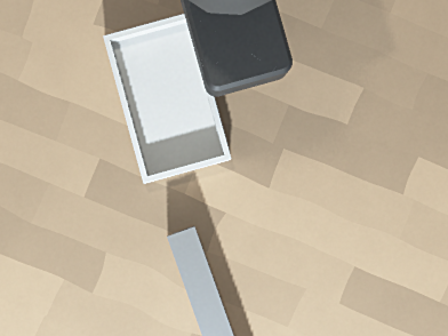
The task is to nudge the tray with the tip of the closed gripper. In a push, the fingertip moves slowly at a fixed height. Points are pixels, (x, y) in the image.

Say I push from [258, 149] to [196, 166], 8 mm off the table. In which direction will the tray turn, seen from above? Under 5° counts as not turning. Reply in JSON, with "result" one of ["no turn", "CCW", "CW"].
{"result": "CW"}

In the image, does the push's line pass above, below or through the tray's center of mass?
Below it

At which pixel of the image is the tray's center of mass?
[167, 99]
